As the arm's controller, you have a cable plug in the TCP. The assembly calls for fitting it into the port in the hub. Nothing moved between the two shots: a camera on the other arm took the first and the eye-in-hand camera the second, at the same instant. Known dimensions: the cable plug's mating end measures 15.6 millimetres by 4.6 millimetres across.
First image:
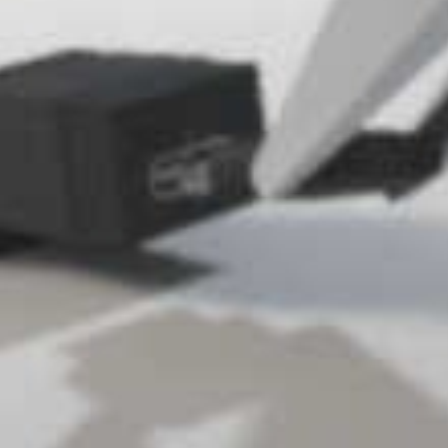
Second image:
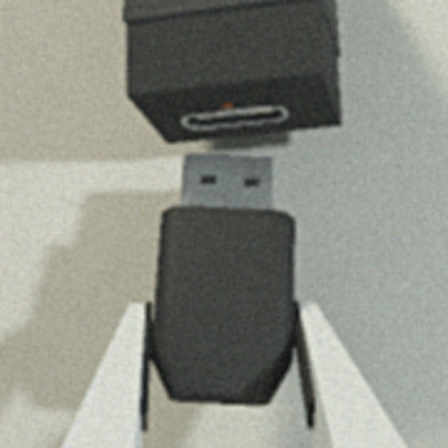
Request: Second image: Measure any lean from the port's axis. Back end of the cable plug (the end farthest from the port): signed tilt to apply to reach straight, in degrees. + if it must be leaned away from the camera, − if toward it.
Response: 10°
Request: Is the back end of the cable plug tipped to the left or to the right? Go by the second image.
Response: left
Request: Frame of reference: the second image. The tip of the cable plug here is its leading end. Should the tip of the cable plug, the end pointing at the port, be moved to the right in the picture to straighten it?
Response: No
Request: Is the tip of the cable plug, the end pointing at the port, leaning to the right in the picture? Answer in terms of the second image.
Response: Yes
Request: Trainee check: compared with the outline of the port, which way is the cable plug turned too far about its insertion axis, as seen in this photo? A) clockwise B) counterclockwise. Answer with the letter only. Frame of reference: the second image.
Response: A
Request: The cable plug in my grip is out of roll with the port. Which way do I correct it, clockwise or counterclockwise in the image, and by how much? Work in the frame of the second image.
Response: Counterclockwise, by 15°.
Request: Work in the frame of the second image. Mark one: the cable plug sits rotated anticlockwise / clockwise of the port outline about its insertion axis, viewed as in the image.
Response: clockwise
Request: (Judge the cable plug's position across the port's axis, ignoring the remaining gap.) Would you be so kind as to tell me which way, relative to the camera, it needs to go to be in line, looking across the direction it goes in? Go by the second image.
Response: Toward the camera
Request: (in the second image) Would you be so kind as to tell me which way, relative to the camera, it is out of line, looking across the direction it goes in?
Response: Away from the camera
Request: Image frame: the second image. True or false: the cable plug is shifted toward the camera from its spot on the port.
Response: False
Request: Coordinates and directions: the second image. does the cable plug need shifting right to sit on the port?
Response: yes
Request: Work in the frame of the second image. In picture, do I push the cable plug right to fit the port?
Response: Yes
